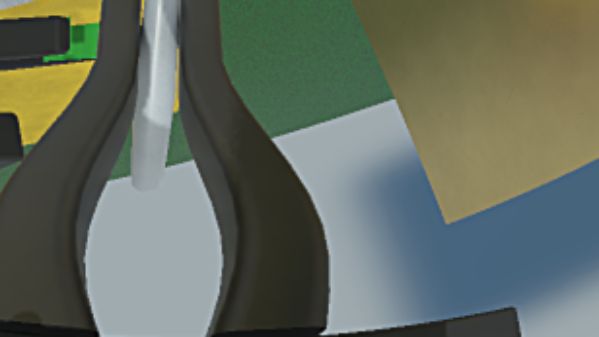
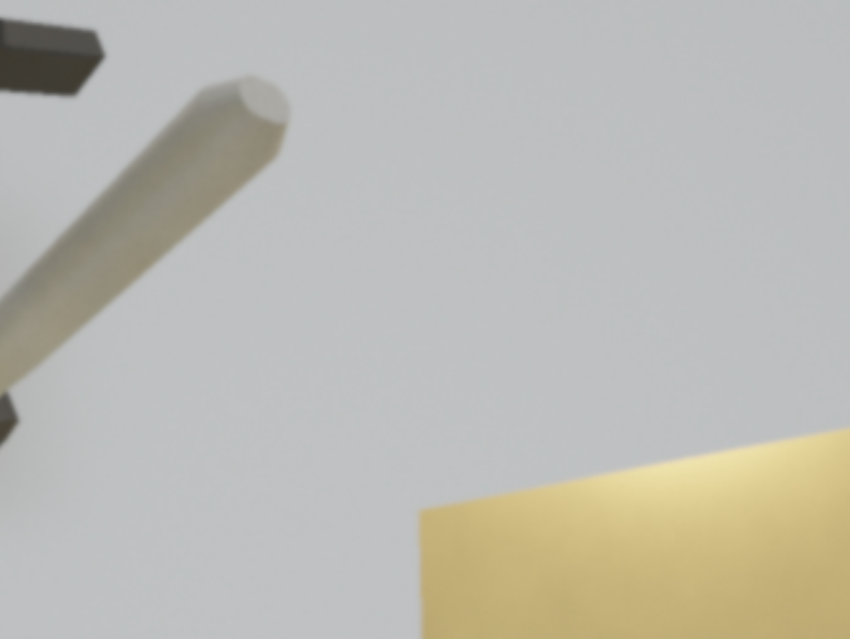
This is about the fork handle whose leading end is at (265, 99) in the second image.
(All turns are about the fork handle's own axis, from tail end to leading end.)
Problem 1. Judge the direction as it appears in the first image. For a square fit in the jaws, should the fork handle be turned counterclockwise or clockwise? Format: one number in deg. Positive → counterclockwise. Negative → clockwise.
-17
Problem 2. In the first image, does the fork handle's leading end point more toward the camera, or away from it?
away
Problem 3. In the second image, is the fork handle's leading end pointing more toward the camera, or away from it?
toward
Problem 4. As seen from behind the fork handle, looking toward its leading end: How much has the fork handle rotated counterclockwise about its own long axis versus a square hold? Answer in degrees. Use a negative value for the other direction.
17
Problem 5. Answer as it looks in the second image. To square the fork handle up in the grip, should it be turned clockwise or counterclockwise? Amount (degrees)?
17 deg counterclockwise
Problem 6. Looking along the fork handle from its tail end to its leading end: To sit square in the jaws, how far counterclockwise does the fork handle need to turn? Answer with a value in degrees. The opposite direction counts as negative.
-17
